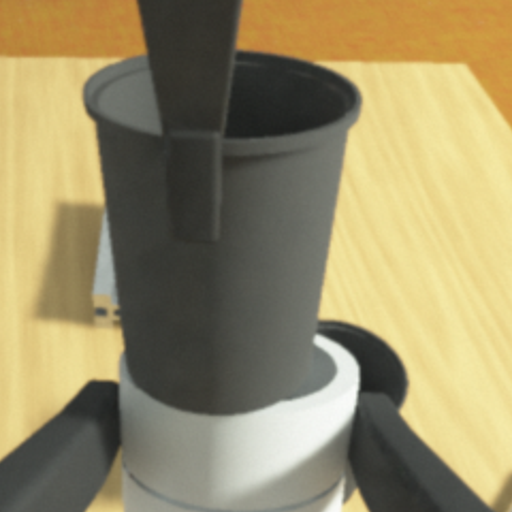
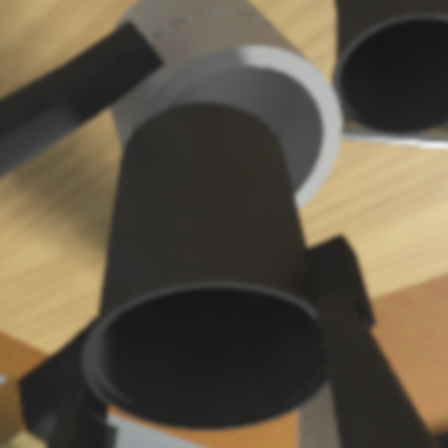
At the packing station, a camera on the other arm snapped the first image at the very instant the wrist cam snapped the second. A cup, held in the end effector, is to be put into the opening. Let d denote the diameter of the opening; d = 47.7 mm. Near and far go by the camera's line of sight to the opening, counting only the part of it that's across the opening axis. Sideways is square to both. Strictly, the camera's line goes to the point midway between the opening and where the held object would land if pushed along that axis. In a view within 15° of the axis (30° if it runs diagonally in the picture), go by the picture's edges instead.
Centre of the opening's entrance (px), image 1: [238, 360]
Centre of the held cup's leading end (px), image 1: [218, 354]
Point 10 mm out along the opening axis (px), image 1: [240, 321]
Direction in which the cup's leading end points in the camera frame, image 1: [-0.03, 0.74, 0.68]
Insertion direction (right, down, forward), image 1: [-0.04, 0.88, 0.47]
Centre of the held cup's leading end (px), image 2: [202, 172]
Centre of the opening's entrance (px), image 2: [237, 152]
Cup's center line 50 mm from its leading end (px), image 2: [210, 335]
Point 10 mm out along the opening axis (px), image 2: [249, 172]
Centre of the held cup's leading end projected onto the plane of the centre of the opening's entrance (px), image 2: [197, 161]
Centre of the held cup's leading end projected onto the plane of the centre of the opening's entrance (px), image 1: [217, 376]

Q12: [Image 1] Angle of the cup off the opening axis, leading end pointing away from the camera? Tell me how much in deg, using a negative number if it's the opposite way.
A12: +14

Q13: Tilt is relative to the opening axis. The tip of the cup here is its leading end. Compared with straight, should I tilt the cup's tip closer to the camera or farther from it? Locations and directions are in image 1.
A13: Closer to the camera.

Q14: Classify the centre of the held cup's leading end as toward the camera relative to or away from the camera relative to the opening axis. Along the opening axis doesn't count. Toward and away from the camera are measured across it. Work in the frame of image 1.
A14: Toward

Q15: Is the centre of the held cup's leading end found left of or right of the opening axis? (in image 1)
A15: Left

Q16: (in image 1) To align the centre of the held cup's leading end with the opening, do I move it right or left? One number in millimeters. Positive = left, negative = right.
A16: -5

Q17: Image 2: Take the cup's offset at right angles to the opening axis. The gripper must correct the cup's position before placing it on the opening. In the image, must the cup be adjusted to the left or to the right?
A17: To the right

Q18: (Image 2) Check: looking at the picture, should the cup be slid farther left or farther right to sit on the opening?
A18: Farther right
